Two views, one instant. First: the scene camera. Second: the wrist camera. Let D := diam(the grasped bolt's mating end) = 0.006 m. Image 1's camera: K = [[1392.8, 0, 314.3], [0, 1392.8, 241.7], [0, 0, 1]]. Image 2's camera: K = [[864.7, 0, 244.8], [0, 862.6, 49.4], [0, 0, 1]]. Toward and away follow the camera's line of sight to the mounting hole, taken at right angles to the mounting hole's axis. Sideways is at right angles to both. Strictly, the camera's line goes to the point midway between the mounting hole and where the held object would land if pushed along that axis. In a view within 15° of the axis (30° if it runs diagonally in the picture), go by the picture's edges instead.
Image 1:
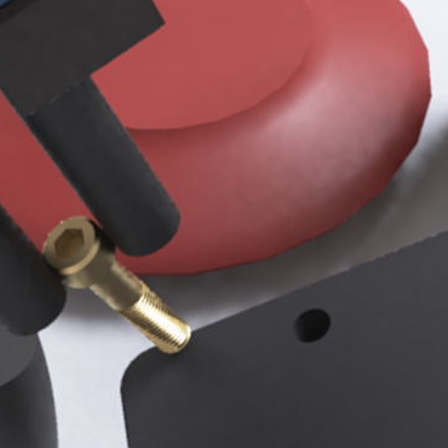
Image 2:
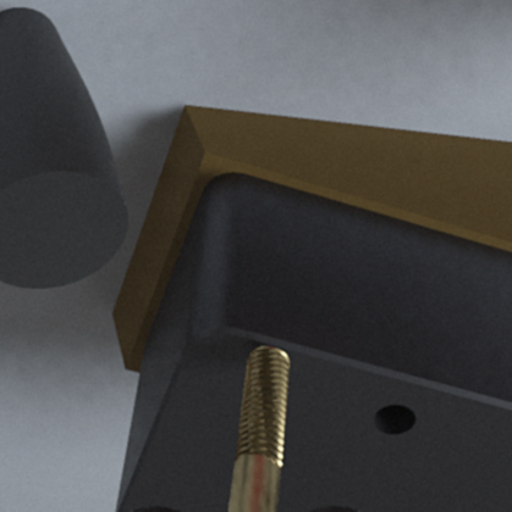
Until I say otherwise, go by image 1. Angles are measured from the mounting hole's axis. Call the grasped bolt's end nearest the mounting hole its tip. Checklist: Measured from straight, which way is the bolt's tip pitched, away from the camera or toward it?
The tip is pitched 5° away from the camera.
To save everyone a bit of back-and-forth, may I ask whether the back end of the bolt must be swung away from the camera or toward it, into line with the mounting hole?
Away
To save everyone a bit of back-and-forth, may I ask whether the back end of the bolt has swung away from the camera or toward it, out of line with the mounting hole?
Toward
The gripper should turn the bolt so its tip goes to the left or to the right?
So the tip goes to the left.
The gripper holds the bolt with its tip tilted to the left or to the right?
The tip is tilted to the right.
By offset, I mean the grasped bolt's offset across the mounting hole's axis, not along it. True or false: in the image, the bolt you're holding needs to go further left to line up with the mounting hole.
False
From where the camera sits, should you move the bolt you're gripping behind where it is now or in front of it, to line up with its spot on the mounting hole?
In front
